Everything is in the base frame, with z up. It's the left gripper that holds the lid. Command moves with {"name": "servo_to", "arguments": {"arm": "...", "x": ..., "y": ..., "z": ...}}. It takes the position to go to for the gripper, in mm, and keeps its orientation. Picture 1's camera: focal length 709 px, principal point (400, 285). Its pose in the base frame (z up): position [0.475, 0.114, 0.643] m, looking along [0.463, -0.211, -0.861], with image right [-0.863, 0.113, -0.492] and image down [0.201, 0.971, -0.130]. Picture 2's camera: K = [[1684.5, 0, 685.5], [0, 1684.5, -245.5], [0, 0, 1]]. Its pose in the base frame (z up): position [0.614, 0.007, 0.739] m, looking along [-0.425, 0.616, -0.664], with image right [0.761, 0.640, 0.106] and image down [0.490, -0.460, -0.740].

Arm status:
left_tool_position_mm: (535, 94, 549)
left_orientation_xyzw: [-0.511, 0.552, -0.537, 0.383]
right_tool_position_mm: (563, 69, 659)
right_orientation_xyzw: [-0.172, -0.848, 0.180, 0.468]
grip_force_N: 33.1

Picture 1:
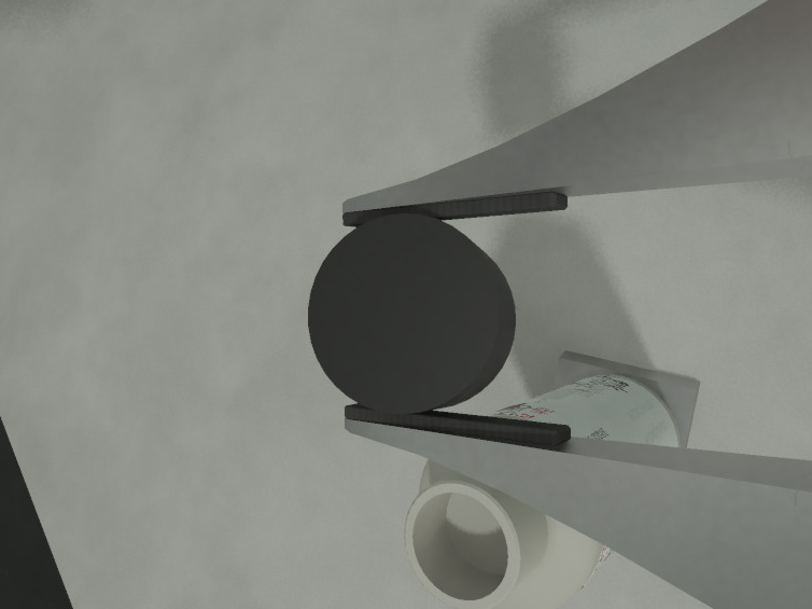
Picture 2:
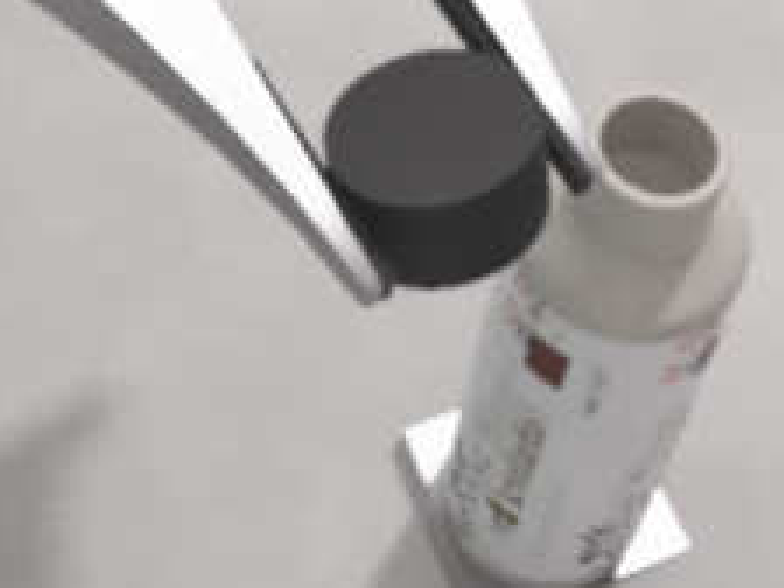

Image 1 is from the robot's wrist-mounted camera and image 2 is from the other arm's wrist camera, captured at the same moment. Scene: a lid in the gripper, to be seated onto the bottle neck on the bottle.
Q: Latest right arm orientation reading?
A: [-0.172, -0.848, 0.180, 0.468]
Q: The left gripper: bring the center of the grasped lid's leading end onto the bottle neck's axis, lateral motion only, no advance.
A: {"name": "servo_to", "arguments": {"arm": "left", "x": 543, "y": 132, "z": 544}}
